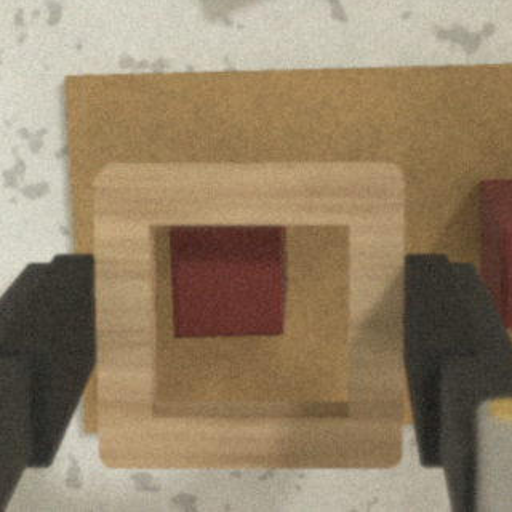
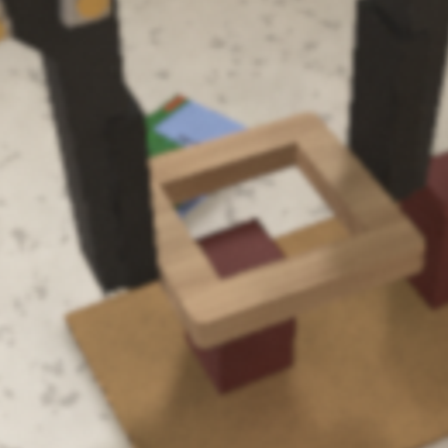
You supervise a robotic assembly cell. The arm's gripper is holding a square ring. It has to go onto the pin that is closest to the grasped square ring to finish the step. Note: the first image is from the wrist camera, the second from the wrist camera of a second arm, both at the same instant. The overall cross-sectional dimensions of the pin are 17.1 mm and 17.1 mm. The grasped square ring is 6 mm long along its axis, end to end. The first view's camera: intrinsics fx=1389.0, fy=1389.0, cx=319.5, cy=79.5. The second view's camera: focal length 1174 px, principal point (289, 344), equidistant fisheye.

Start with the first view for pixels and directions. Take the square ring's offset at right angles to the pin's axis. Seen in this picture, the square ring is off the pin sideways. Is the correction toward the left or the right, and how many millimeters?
Toward the left, 4.5 mm
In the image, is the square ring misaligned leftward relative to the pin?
No
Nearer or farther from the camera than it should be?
farther
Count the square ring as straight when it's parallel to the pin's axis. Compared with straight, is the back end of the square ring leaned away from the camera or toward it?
Toward the camera
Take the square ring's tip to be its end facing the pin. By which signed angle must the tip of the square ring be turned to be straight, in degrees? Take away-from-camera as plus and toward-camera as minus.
-2°
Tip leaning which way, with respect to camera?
Away from the camera.
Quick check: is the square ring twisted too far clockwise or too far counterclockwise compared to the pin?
clockwise
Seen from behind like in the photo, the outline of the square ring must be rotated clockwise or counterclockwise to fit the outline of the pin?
counterclockwise
